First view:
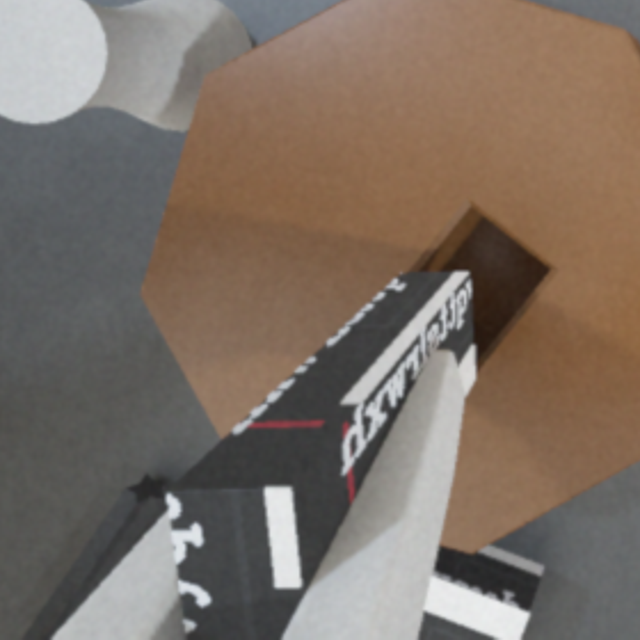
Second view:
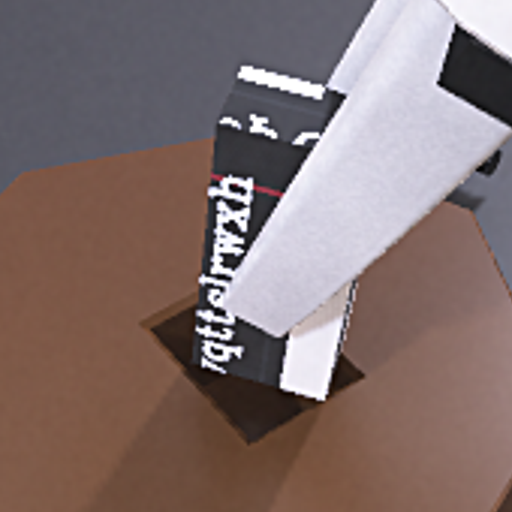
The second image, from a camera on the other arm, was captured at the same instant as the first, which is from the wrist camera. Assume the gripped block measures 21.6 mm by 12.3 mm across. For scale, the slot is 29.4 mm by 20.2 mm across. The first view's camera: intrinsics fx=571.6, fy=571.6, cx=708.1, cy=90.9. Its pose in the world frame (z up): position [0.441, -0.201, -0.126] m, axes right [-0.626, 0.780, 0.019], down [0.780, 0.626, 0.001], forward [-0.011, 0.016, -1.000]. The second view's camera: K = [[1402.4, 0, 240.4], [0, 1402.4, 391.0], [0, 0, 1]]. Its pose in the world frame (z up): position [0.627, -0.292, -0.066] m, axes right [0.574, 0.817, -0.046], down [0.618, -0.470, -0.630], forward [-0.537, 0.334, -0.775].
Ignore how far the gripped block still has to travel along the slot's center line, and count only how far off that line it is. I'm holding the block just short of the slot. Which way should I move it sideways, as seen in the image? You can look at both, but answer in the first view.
Right.

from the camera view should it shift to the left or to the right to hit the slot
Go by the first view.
to the right

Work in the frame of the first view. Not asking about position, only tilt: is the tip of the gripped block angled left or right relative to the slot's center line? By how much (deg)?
1.5° left

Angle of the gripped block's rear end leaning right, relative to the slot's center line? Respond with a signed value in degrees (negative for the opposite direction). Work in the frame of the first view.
1.5

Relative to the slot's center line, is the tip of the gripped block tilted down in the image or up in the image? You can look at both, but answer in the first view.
Up

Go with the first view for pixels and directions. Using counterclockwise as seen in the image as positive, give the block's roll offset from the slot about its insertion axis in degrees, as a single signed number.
38.7

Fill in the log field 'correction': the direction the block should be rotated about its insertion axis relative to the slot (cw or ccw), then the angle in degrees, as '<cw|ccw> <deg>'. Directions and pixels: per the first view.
cw 38.7

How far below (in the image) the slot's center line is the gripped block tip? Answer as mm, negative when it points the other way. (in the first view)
4

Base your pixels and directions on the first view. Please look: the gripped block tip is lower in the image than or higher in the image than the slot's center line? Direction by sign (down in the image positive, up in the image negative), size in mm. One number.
4
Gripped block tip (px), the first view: [439, 326]
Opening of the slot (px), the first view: [461, 298]
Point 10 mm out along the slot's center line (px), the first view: [438, 319]
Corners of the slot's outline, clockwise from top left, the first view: [468, 207], [549, 271], [454, 389], [372, 325]
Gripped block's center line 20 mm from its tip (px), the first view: [384, 396]
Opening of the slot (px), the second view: [249, 349]
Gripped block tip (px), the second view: [268, 353]
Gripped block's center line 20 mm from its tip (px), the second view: [283, 266]
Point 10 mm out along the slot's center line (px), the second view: [247, 307]
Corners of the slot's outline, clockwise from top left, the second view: [148, 323], [248, 269], [355, 375], [251, 436]
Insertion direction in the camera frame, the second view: [0.05, 0.63, 0.77]
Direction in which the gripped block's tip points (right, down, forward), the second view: [-0.09, 0.62, 0.78]
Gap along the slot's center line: 3 mm
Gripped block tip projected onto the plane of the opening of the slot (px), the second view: [268, 366]
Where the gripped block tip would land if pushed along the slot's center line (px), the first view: [447, 319]

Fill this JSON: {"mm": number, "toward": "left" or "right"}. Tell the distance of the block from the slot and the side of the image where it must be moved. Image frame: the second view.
{"mm": 3, "toward": "left"}

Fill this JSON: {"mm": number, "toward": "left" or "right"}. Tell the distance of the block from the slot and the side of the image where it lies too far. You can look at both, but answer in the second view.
{"mm": 3, "toward": "right"}

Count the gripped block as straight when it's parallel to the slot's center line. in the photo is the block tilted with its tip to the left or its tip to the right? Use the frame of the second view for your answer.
left
